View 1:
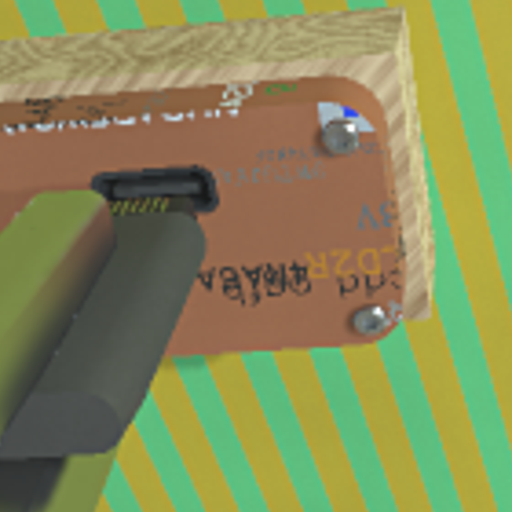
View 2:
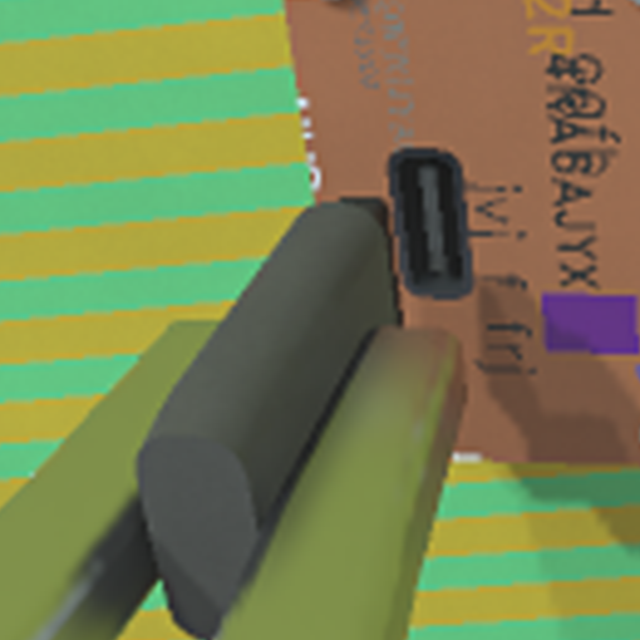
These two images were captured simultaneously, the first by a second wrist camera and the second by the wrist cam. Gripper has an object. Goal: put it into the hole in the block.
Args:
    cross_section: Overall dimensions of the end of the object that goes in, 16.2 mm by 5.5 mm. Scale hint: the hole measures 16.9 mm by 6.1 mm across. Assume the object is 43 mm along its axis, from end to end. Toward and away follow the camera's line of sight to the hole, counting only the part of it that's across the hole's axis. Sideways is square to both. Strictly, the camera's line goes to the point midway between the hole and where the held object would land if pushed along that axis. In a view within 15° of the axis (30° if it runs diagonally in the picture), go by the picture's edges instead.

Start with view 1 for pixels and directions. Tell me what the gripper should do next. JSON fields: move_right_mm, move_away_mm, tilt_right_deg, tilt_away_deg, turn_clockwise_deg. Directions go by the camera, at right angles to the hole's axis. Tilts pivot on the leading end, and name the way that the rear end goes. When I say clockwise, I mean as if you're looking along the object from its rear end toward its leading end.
{"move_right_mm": 0.4, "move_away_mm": 3.5, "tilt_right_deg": 0, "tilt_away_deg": 0, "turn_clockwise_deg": 0}
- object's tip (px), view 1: (139, 215)
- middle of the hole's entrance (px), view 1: (154, 193)
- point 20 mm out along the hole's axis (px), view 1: (113, 267)
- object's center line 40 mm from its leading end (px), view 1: (31, 410)
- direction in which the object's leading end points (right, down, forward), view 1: [0.04, -0.45, 0.89]
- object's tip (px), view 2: (371, 264)
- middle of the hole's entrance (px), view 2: (431, 225)
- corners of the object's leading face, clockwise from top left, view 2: (335, 194), (388, 195), (405, 330), (355, 328)
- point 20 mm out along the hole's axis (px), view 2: (378, 323)
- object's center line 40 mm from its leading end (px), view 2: (219, 522)
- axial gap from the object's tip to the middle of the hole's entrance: 11.6 mm
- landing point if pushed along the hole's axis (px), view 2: (402, 210)
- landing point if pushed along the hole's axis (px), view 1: (162, 174)
